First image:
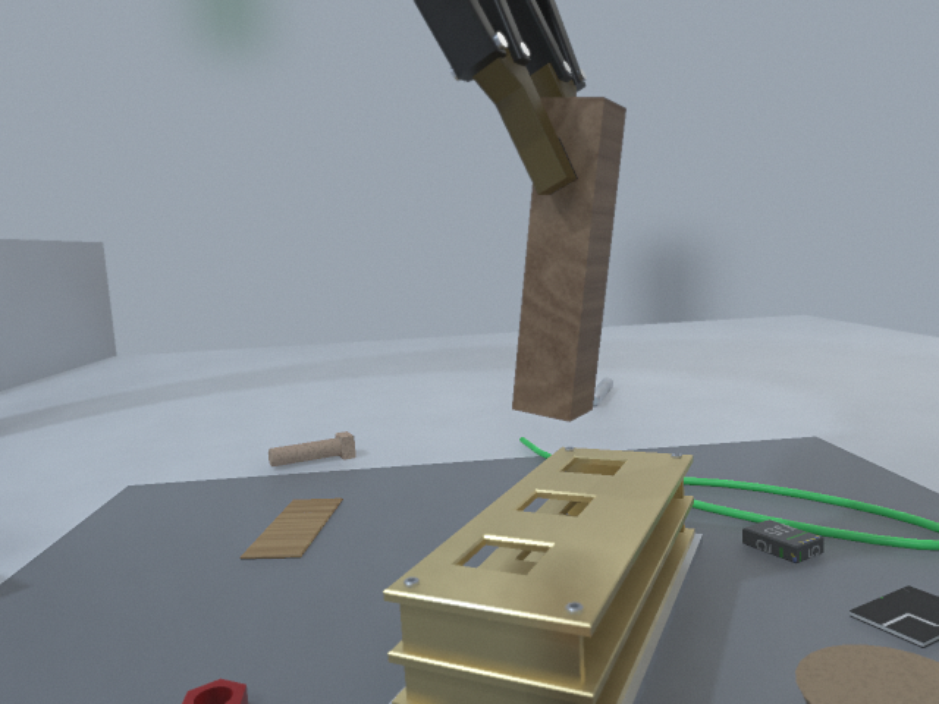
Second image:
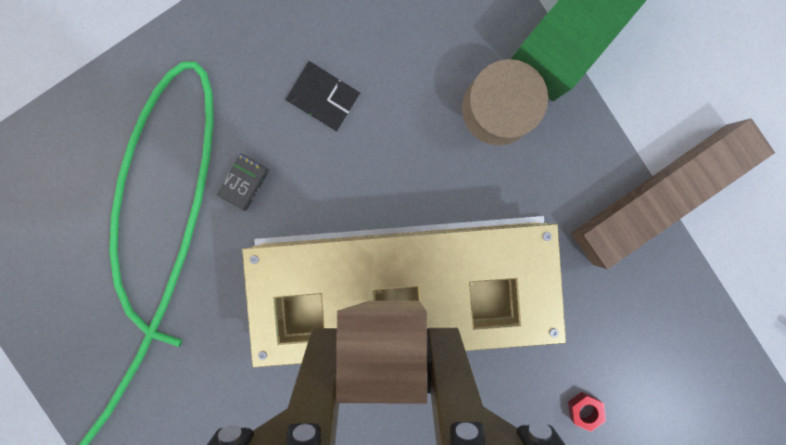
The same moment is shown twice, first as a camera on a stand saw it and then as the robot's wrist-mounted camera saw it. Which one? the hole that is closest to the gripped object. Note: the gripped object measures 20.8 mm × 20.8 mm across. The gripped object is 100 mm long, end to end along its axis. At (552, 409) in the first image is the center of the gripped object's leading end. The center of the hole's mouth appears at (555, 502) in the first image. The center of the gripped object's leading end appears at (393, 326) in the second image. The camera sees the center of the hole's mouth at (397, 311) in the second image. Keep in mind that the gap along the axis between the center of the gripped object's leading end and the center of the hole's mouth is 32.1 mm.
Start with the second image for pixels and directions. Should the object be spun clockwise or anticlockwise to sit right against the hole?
anticlockwise
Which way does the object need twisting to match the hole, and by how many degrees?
Counterclockwise, 4°
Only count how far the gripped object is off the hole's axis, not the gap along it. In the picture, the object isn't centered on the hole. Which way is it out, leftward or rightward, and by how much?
Leftward, 1.3 mm
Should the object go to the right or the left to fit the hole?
It should go to the right.
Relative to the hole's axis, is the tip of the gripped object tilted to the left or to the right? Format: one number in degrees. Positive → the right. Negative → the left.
1
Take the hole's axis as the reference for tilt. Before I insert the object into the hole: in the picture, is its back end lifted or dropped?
Lifted
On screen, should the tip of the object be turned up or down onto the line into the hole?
up
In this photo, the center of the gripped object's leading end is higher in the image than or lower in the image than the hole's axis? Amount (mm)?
0.1 mm lower
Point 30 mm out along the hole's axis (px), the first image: (551, 416)
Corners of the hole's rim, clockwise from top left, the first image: (514, 509), (536, 490), (594, 495), (576, 516)
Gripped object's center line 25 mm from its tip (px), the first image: (560, 337)
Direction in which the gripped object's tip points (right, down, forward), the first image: [-0.08, 0.98, 0.18]
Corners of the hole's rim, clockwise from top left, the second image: (372, 290), (418, 286), (422, 332), (376, 336)
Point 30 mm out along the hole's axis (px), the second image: (397, 325)
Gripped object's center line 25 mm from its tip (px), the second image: (392, 331)
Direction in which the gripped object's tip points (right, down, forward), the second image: [0.03, 0.12, 0.99]
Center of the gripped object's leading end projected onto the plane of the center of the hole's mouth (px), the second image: (394, 311)
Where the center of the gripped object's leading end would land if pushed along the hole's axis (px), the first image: (556, 501)
